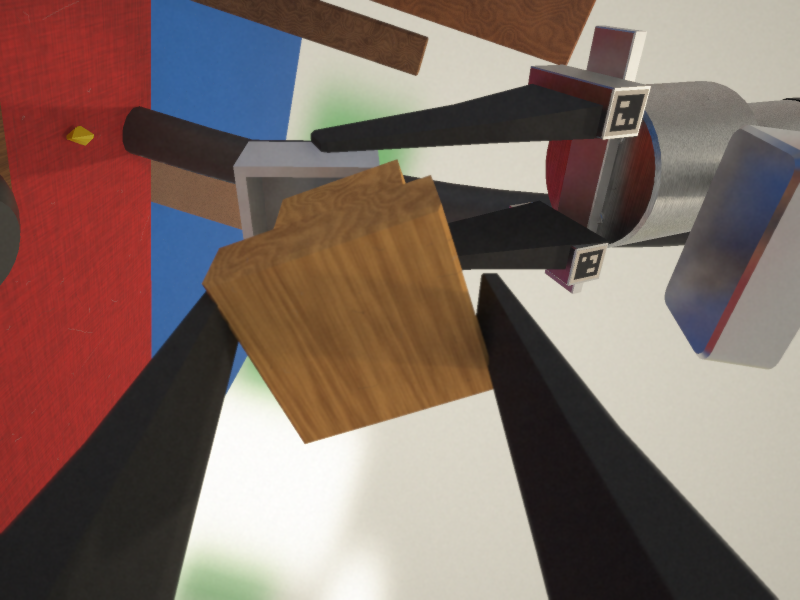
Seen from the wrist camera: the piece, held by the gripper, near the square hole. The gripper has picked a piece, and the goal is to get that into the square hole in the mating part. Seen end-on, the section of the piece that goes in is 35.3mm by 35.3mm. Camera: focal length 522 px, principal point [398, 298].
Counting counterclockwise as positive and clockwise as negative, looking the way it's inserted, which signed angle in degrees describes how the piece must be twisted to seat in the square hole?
-20°

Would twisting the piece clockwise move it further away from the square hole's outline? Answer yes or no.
No

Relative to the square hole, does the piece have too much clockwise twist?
No.

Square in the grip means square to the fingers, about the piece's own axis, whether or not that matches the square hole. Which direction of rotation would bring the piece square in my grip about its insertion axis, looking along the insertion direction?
Clockwise

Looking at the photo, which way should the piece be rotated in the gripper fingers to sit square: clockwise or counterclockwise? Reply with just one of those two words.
clockwise

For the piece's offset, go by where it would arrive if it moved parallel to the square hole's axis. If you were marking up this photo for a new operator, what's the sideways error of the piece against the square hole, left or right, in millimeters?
Right, 15.0 mm

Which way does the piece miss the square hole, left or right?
right

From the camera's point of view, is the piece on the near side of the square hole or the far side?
The near side.
